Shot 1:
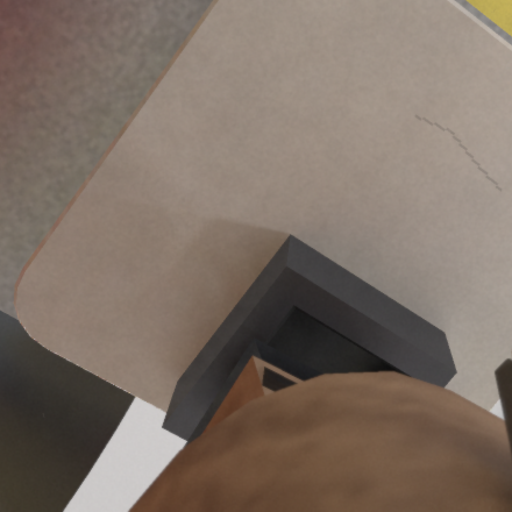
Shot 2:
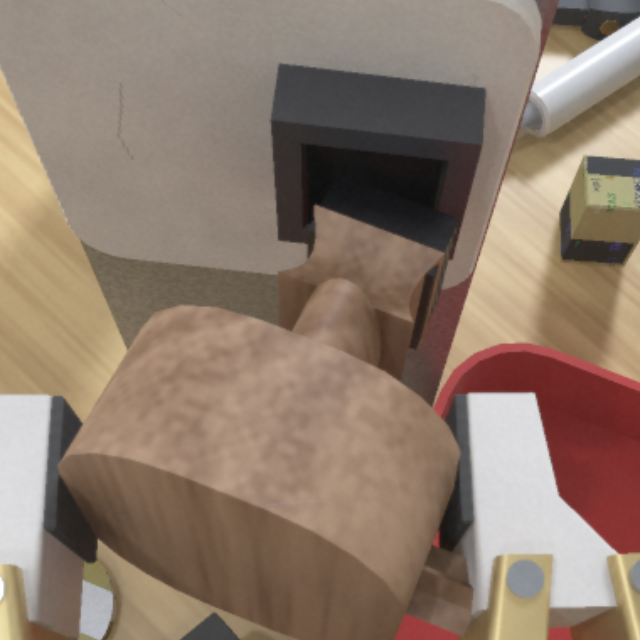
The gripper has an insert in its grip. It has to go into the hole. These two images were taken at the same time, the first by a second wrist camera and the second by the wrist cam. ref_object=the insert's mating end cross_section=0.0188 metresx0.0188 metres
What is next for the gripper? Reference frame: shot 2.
Tilt the insert's back end 16.7° right and 6.7° to the far side, pivoting on its leading end. Shift the insert 3.9 mm left and 3.6 mm to the near side. Then guide it straight in.

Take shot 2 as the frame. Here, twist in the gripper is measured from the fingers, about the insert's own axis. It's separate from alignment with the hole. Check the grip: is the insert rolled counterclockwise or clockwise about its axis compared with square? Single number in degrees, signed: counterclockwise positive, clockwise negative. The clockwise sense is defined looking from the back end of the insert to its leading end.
-1.9

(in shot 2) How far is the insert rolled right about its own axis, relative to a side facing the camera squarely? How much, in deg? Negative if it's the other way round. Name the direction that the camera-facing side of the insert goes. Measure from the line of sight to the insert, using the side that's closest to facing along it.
-11.0
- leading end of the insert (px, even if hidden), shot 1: (271, 429)
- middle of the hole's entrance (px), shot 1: (311, 399)
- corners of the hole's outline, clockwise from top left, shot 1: (295, 311), (409, 381), (327, 481), (211, 418)
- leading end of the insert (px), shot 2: (392, 236)
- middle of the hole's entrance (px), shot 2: (370, 197)
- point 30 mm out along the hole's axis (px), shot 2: (352, 378)
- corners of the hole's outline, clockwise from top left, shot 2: (306, 147), (443, 163), (427, 240), (307, 227)
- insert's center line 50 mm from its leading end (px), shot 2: (258, 513)
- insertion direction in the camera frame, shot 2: [0.08, -0.95, 0.31]
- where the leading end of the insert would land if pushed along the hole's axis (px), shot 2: (394, 214)
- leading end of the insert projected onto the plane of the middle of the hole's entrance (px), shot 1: (273, 408)

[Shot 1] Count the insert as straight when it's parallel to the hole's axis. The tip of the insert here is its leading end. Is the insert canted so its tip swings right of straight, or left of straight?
Left

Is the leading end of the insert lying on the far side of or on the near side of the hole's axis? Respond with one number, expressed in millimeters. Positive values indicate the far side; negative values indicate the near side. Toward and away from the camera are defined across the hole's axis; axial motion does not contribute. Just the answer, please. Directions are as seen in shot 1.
+1.4

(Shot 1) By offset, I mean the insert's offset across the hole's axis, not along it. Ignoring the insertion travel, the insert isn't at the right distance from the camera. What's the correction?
Bring it closer to the camera.
